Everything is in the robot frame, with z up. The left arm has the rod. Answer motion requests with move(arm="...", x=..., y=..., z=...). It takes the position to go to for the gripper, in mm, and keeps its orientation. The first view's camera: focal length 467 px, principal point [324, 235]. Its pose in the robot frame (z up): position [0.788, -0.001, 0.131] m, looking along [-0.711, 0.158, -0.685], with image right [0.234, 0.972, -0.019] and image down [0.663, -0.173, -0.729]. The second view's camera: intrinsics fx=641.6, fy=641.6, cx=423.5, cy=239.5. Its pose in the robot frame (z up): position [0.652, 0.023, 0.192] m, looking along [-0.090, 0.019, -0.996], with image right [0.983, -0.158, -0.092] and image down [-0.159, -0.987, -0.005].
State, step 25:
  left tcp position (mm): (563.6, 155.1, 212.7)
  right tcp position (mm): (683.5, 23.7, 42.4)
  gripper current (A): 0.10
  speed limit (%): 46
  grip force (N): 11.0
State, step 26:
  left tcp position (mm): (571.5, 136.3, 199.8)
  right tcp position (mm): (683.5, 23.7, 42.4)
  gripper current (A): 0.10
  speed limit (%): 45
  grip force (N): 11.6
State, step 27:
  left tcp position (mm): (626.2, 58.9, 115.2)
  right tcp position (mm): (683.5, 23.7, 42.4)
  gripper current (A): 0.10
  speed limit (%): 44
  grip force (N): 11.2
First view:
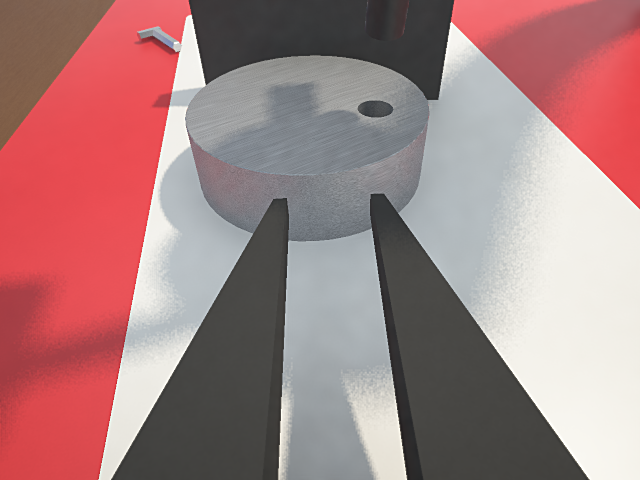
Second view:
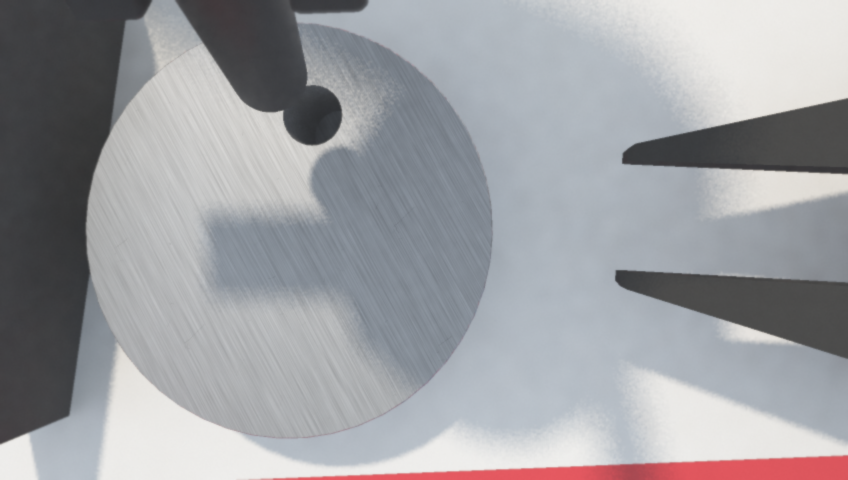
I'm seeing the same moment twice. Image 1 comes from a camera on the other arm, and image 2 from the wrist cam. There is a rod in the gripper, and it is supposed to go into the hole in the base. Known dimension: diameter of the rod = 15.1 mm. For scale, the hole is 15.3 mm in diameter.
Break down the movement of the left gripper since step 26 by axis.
(54.7, -77.4, -84.6)

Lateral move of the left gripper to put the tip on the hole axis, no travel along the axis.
move(arm="left", x=625.8, y=57.5, z=115.2)
